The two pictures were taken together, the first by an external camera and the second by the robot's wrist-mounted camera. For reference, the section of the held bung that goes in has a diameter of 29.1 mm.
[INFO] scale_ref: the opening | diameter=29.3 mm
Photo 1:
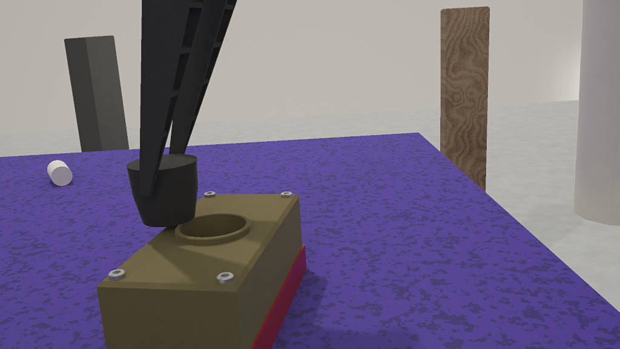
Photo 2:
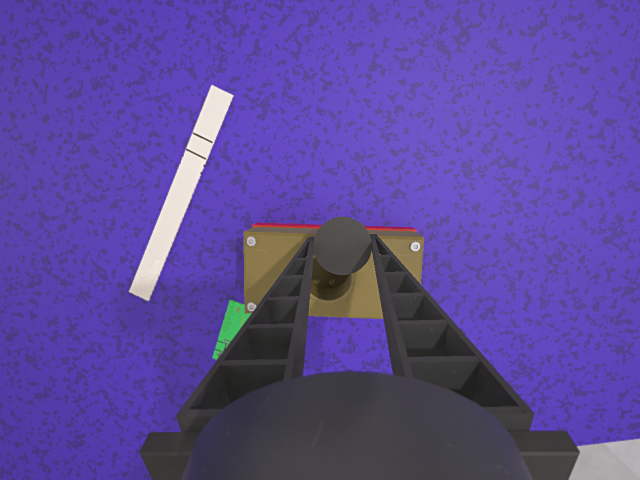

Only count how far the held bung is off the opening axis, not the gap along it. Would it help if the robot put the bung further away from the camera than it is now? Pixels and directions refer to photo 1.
No

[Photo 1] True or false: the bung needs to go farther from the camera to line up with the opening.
False
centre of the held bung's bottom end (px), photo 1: [169, 218]
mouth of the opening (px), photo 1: [213, 225]
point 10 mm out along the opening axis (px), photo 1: [210, 203]
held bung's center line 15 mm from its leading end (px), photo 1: [165, 187]
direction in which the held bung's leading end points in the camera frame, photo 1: [0.05, 0.97, 0.25]
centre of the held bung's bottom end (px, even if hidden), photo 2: [342, 238]
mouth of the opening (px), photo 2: [327, 277]
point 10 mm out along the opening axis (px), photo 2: [327, 281]
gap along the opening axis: 0.2 mm
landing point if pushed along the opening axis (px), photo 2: [342, 238]
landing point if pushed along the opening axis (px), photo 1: [169, 218]

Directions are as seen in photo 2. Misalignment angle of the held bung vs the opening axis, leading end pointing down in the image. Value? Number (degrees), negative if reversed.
0
